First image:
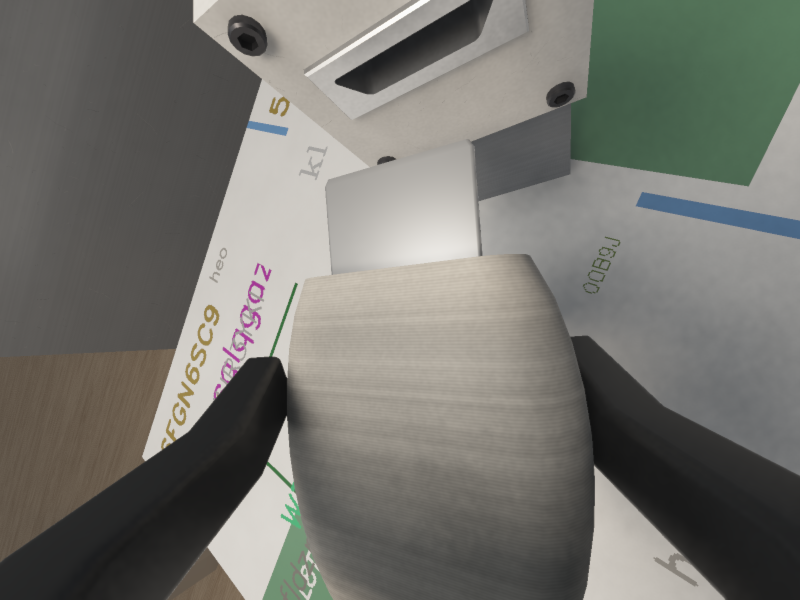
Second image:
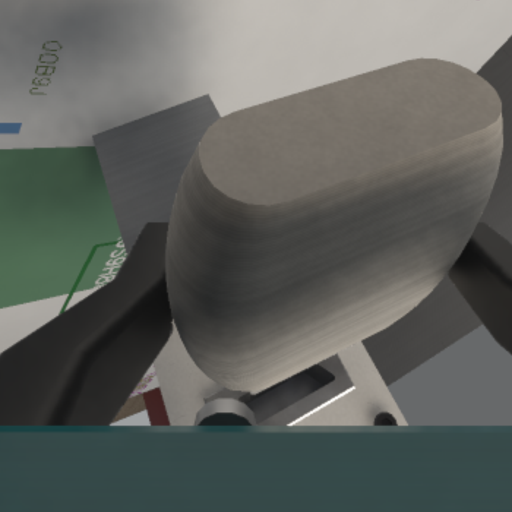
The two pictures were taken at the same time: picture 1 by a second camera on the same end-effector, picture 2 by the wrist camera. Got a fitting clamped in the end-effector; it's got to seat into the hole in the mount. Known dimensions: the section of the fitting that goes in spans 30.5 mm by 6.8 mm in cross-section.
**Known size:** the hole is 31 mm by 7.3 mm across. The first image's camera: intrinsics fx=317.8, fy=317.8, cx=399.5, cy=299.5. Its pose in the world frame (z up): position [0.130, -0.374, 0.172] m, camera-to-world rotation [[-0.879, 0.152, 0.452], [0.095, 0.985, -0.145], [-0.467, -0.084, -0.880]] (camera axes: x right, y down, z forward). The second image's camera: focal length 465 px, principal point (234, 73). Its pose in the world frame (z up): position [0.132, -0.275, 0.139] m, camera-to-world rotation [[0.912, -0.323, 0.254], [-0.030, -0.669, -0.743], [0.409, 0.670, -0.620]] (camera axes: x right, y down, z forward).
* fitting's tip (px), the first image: (397, 167)
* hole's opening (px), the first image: (412, 55)
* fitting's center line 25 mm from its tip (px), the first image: (407, 297)
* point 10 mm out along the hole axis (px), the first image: (418, 104)
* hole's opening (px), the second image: (279, 392)
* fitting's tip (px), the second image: (301, 354)
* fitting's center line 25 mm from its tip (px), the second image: (311, 309)
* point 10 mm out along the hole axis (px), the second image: (281, 386)
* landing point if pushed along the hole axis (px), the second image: (296, 368)
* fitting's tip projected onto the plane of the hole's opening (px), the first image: (389, 83)
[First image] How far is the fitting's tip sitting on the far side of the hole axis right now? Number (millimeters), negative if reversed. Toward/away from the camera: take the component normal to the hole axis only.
5.4
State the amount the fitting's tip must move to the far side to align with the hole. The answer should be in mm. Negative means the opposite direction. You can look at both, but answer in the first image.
-5.4
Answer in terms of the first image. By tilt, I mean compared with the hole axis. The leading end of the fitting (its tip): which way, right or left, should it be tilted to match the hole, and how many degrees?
Left, 2°
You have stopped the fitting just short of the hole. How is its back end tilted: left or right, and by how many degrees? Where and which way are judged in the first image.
Left, 2°
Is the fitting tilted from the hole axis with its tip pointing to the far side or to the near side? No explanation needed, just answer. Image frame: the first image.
near side
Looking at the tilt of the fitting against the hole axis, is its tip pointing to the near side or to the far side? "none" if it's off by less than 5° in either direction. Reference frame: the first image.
near side
